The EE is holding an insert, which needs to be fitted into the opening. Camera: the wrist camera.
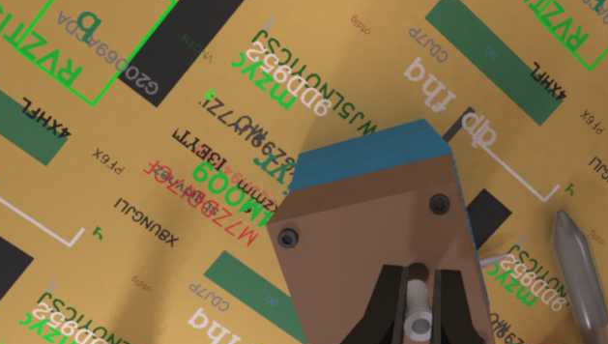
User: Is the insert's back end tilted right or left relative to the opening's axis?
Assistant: Right
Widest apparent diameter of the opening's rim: 24 px
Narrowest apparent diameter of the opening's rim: 22 px
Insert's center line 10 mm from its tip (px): (418, 308)
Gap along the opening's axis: 4.1 mm
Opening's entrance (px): (417, 274)
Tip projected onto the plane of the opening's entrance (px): (415, 282)
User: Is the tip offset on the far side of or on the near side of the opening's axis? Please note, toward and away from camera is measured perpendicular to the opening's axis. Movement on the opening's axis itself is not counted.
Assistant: Far side
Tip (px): (415, 289)
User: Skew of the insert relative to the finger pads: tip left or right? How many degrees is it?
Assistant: 7 deg left
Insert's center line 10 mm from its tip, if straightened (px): (414, 308)
